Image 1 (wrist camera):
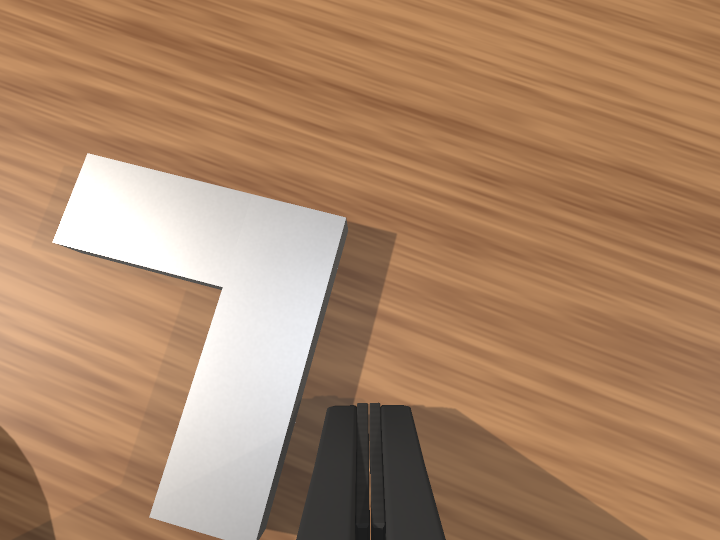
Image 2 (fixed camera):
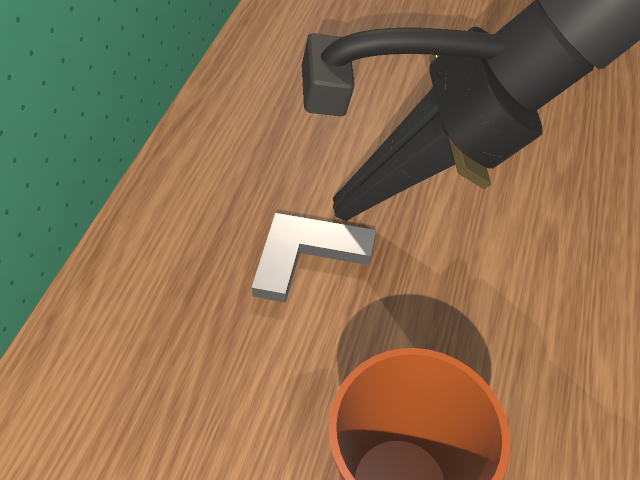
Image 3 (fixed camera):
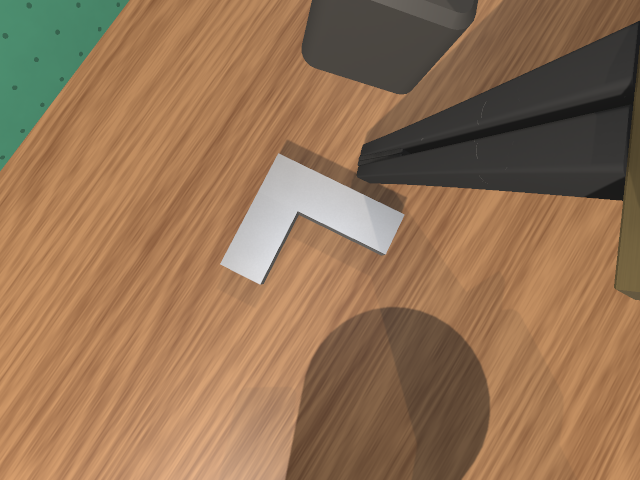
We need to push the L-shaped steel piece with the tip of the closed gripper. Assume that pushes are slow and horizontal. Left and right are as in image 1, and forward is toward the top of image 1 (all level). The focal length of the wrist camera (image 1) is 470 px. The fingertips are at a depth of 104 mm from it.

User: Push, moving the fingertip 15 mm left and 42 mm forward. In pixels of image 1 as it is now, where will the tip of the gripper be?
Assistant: (305, 237)

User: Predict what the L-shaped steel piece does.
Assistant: It slides, and turns counterclockwise by about 15° (seen from above).
